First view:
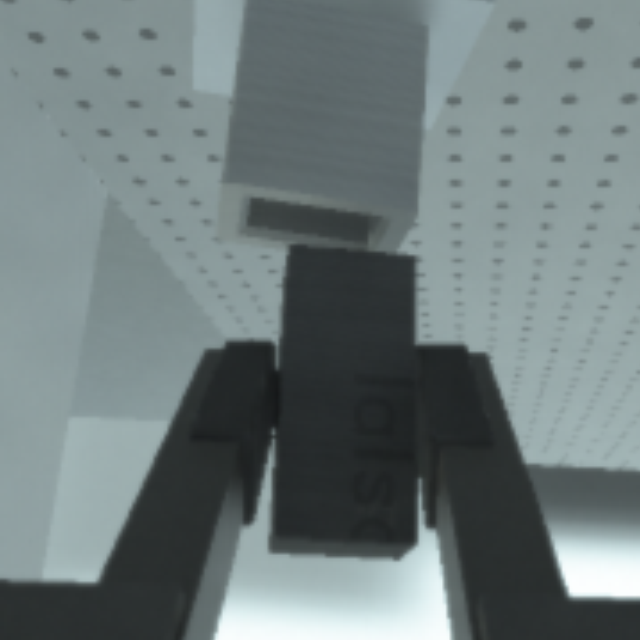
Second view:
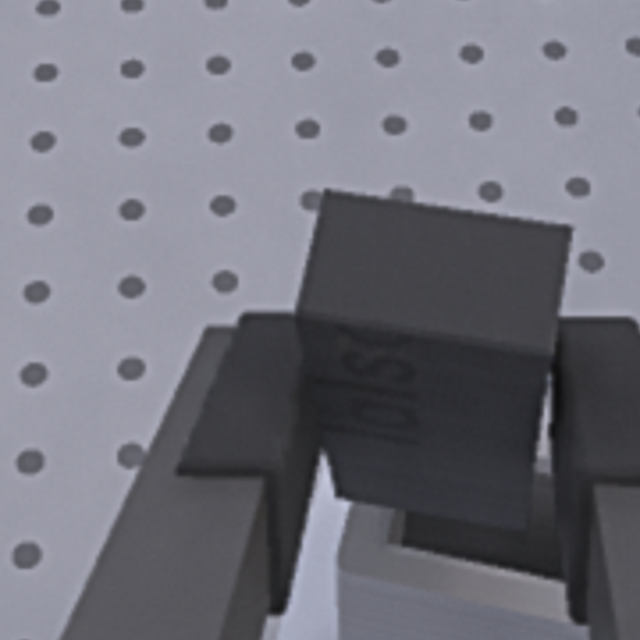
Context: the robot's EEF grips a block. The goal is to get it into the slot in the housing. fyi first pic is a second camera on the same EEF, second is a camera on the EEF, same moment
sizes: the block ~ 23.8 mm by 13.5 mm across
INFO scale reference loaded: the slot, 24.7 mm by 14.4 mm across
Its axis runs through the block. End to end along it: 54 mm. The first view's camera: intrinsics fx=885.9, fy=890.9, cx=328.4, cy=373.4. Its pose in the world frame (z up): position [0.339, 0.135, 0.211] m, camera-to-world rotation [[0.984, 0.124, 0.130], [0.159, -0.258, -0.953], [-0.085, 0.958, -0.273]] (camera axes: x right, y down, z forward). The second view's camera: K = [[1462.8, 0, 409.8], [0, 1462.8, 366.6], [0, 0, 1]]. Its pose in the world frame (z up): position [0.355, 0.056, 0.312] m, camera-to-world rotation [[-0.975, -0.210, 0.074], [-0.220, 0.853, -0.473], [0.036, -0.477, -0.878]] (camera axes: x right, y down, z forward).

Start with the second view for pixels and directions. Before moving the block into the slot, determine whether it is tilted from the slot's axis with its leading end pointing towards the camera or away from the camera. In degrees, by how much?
5.8° away
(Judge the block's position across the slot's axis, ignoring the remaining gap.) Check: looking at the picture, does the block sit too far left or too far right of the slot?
Too far left
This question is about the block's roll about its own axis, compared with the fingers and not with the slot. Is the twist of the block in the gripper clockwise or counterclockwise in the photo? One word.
clockwise
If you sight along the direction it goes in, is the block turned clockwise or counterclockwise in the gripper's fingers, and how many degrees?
Clockwise, 8.8 degrees
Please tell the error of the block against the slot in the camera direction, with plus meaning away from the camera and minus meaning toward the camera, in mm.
+1.9 mm
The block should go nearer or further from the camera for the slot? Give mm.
Nearer, 1.9 mm.
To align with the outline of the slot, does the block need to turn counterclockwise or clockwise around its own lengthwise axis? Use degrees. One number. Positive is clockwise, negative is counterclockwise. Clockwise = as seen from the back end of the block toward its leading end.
2.2
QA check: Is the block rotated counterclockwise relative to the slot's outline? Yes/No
Yes
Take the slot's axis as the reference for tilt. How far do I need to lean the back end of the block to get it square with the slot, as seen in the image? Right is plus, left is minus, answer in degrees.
2.5°
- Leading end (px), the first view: (347, 265)
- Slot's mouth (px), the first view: (312, 226)
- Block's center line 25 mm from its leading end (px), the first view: (344, 388)
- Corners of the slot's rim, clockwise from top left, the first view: (250, 200), (383, 220), (367, 250), (245, 233)
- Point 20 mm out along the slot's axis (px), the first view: (302, 326)
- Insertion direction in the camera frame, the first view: [0.08, -0.96, 0.27]
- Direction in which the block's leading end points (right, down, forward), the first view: [0.03, -0.93, 0.36]
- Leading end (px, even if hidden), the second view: (439, 465)
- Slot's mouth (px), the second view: (492, 508)
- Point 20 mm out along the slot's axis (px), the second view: (507, 441)
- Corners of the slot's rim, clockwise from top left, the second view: (411, 438), (596, 479), (577, 581), (386, 538)
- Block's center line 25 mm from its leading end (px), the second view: (437, 389)
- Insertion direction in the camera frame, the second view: [-0.04, 0.48, 0.88]
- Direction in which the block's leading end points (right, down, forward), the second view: [0.03, 0.39, 0.92]
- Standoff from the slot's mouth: 6.1 mm
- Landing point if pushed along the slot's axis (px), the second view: (436, 485)
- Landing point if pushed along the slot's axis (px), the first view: (350, 235)
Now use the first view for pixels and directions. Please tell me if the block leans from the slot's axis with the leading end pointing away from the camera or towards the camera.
Away
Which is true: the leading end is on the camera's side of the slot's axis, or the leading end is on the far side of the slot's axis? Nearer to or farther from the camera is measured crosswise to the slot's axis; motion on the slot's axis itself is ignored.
Far side
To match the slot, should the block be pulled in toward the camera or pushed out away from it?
Pulled in
